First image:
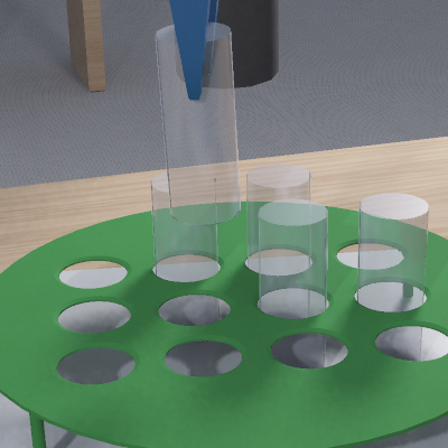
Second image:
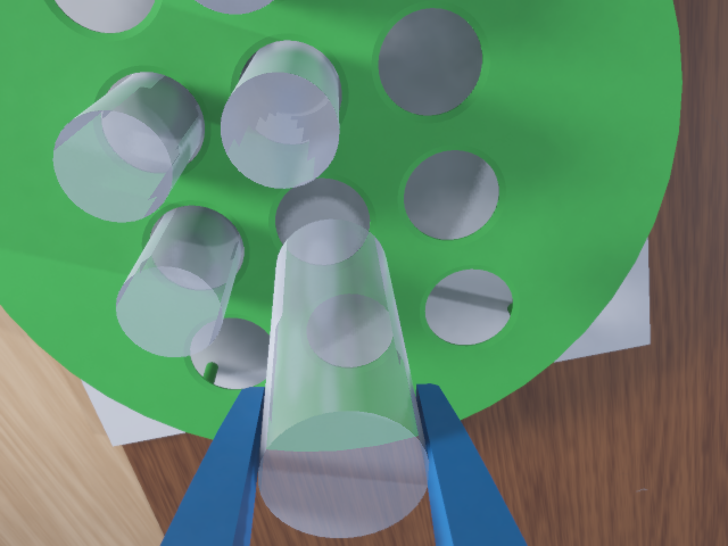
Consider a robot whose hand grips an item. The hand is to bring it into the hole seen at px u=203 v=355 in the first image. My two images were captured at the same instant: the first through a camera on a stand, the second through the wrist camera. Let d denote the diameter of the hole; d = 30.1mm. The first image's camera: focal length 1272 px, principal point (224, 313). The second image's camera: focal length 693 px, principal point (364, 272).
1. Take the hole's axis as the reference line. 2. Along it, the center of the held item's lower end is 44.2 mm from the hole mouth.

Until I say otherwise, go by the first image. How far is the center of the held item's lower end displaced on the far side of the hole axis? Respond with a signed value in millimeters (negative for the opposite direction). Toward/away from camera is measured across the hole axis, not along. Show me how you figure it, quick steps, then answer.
The first image: tip at (205, 212), hole at (203, 355)
The second image: tip at (331, 267), hole at (451, 197)
Let g be the gap along the axis, d the offset away from the first image's camera, and s the offset to the right in the first image
s ≈ 2.9 mm
In the first image it looks 56.8 mm out along the axis: 0.87 g + 0.49 d = 56.8
In the second image it looks -34.7 mm across the axis (right is positive): -0.95 d + 0.3 s = -34.7
Solving: g = 44.2 mm, d = 37.4 mm
Answer: 37.4
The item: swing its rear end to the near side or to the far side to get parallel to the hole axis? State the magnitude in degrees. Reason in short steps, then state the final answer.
If it were straight, the item would be seen about 67° from end-on
It's seen about 66° from end-on
Its rear end leans 67 - 66 = 1° to the near side, so its tip points to the far side
Answer: 1° to the far side
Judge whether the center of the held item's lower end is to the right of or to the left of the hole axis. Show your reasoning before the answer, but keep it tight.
Tip at (205, 212), hole at (203, 355)
Gap along the axis ≈ 44.2 mm
Pushed straight in, it lands at (209, 311)
Its miss has a component of 7.2 px right
Scale that way ≈ 2.5 px/mm
Offset = 7.2 / 2.5 = 2.9 mm
Answer: right
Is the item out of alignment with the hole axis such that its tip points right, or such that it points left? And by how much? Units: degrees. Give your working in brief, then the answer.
Tip at (205, 212)
30 mm back along its center line: (200, 141)
If it were straight, that would be at (203, 140)
The difference has a component of 2.8 px left
At about 2.59 px/mm, that's 2.8 / 2.59 = 1.1 mm
Its rear end leans asin(1.1 / 30) = 2° that way, so its tip points right
Answer: 2° right
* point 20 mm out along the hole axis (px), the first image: (201, 309)
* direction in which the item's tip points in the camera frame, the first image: [0.06, 0.87, 0.48]
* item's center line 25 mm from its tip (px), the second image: (335, 320)
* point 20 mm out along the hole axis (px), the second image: (462, 222)
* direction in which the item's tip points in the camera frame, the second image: [-0.07, -0.48, 0.88]
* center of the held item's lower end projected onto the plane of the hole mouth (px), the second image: (332, 204)
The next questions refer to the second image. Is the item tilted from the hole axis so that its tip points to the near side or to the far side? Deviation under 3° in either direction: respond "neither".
neither
